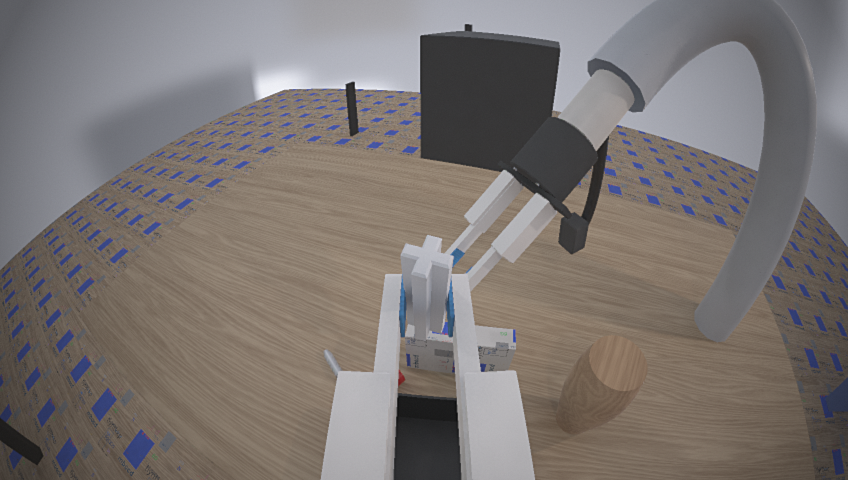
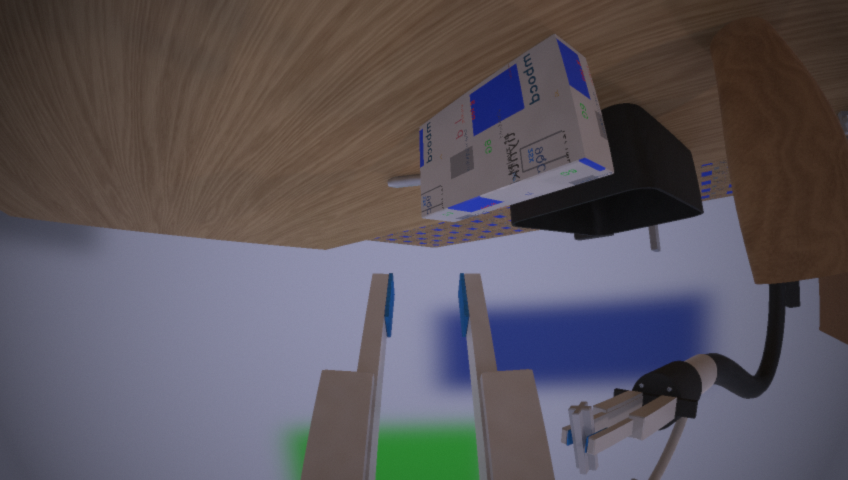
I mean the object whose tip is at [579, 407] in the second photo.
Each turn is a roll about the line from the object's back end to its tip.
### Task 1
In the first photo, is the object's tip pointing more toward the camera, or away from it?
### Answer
away
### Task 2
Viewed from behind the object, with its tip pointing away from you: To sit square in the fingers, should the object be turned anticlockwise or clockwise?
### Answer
anticlockwise
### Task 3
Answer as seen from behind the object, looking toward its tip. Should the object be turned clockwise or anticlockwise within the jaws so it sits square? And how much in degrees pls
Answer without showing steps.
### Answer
18° anticlockwise
